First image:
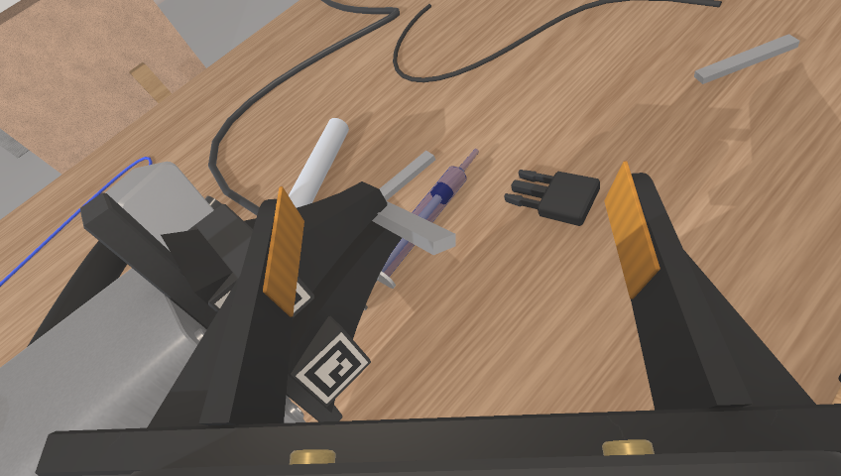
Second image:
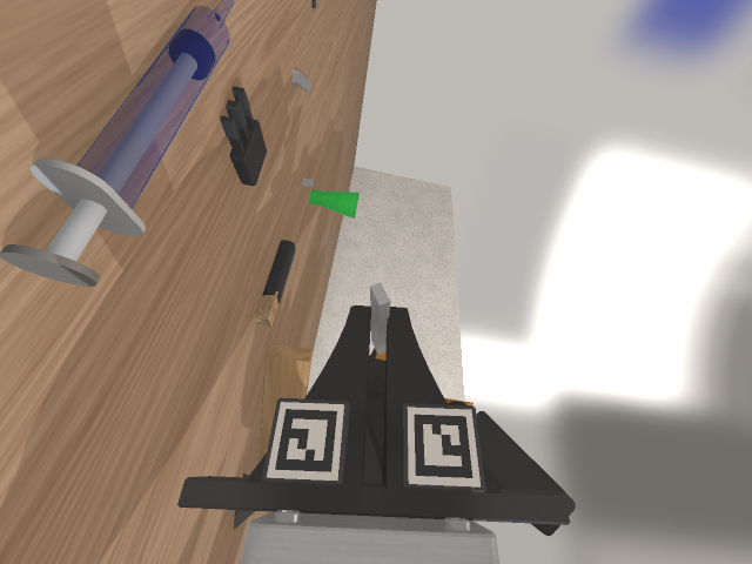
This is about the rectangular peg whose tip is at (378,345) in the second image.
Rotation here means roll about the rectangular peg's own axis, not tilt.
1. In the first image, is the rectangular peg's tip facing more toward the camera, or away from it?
Toward
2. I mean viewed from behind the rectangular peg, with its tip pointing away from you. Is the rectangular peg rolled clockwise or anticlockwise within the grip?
Anticlockwise
